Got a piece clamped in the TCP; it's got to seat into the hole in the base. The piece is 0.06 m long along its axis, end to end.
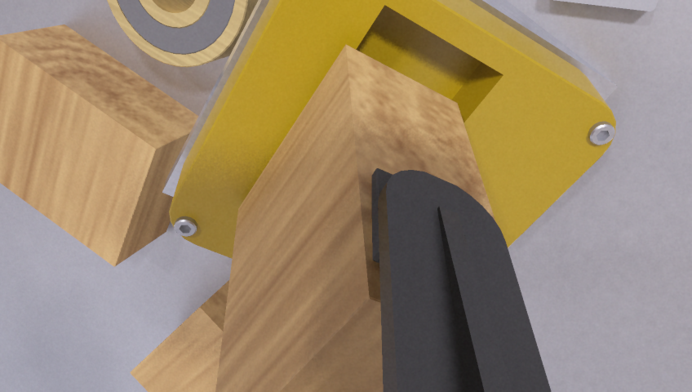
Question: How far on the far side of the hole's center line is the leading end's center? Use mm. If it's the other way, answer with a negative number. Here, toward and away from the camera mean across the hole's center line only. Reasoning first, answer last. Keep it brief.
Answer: Leading end at (340, 158), hole at (376, 136)
Gap along the axis ≈ 2.0 mm
Pushed straight in, it lands at (340, 153)
Its miss has a component of 13.9 px away from the camera
Scale that way ≈ 3.79 px/mm
Offset = 13.9 / 3.79 = 3.7 mm
Answer: 3.7

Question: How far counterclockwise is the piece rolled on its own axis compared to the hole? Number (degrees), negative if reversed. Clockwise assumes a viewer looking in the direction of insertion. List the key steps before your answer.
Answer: Across its leading end, its midline runs from (286, 134) to (391, 181)
Matched to the hole, that would run from (286, 134) to (391, 181)
So it's rolled about 0°
Answer: 0

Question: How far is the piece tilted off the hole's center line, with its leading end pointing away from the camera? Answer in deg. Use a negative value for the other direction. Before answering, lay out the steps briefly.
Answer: If it were straight, the piece would be seen about 35° from end-on
It's seen about 39° from end-on
Its tail end leans 39 - 35 = 4° away from the camera, so its leading end points toward the camera
Answer: -4

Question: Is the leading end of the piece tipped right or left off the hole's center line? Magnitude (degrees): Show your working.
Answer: Leading end at (340, 158)
50 mm back along its center line: (352, 356)
If it were straight, that would be at (348, 344)
The difference has a component of 2.6 px right
At about 6.37 px/mm, that's 2.6 / 6.37 = 0.4 mm
Its tail end leans asin(0.4 / 50) = 0° that way
Answer: 0 degrees

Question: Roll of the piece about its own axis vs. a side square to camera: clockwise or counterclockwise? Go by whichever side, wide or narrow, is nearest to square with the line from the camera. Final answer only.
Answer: Clockwise

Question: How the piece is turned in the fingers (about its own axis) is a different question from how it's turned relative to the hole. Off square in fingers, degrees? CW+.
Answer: +5°

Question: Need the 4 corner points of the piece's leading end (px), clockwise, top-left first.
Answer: (345, 43), (457, 102), (336, 245), (238, 208)
